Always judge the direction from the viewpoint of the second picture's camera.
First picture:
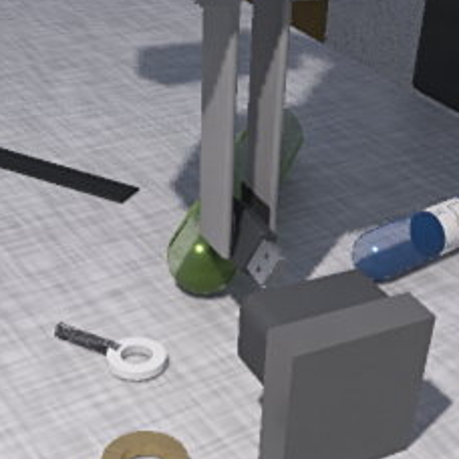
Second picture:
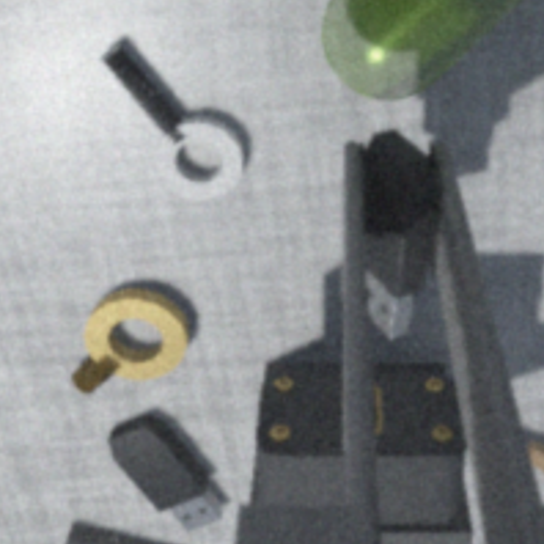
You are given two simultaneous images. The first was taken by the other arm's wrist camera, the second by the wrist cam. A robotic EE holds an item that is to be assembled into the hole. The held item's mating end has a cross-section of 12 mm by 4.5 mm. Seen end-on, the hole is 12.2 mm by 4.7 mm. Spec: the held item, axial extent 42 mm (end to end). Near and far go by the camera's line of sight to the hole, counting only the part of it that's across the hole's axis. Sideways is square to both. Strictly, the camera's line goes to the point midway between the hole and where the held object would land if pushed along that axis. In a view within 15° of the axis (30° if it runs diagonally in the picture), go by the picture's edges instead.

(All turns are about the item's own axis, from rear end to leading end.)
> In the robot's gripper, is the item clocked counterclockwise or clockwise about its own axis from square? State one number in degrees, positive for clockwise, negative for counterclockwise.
-29.5

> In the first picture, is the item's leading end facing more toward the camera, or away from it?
toward
